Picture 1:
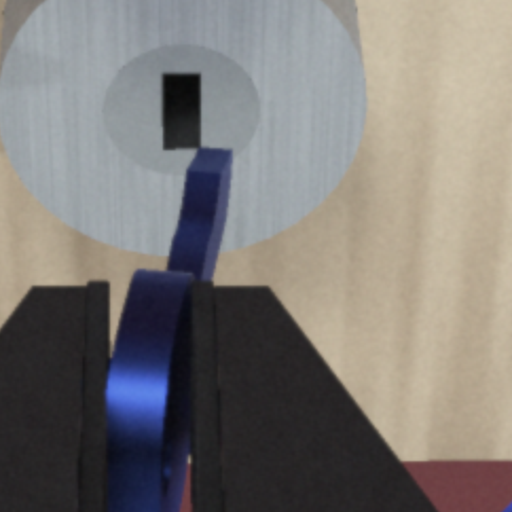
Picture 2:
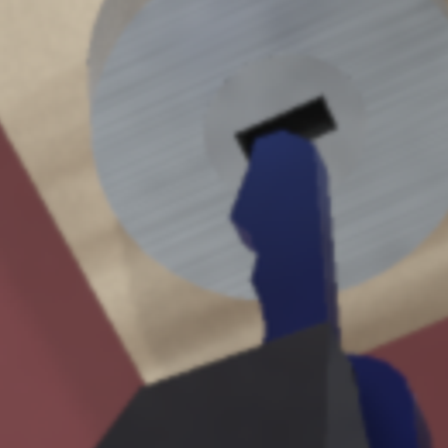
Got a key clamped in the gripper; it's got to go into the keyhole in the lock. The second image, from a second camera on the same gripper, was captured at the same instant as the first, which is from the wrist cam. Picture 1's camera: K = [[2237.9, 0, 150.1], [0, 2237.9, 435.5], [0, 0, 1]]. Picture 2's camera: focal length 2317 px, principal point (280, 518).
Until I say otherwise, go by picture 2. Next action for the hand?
Tilt the key's rear end 6° right and 10° to the near side, pivoting on its tip. Shift the key 1.1 mm right and 2.5 mm to the far side. Then guide it straight in.
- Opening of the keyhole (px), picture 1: (181, 111)
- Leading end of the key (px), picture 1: (215, 159)
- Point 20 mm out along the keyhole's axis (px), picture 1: (184, 259)
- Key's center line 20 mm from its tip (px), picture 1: (183, 288)
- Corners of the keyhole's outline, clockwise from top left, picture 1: (161, 72), (201, 72), (201, 149), (162, 149)
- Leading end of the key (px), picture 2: (275, 148)
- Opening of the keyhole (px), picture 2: (286, 131)
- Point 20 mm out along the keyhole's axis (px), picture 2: (313, 248)
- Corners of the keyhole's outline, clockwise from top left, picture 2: (233, 133), (322, 94), (338, 128), (250, 167)
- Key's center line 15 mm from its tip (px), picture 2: (282, 272)
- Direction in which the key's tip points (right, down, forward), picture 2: [-0.03, -0.71, 0.71]
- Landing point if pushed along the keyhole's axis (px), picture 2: (266, 106)
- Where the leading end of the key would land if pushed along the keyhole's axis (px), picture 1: (213, 105)
